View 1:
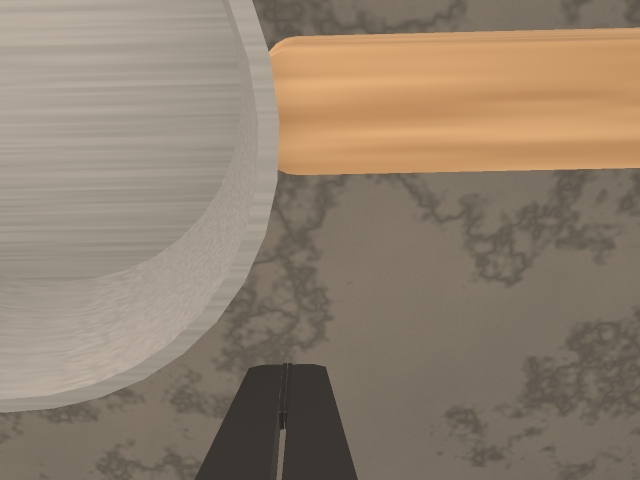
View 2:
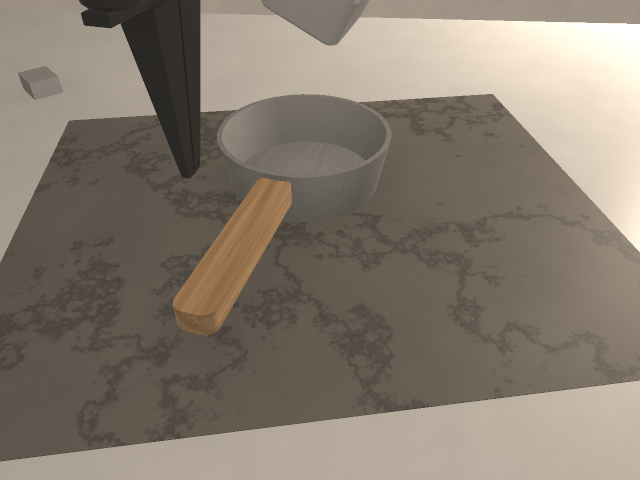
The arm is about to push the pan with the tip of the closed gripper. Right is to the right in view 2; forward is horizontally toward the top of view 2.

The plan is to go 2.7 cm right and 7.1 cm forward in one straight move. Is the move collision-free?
No
